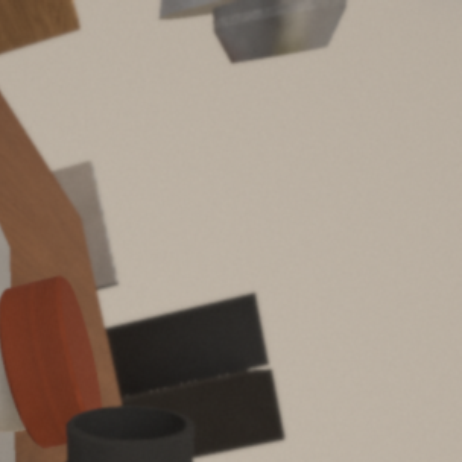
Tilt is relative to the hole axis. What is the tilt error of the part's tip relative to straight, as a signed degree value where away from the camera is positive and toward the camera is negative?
+12°

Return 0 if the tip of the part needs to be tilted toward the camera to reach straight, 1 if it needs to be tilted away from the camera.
0

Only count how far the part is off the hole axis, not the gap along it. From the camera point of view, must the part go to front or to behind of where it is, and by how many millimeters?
To front, 6.5 mm

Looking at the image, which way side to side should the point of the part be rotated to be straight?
Left

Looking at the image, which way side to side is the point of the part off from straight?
Right

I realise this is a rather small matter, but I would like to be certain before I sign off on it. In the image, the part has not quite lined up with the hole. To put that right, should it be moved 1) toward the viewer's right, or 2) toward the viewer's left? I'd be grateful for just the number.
2

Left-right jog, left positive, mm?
18.9 mm
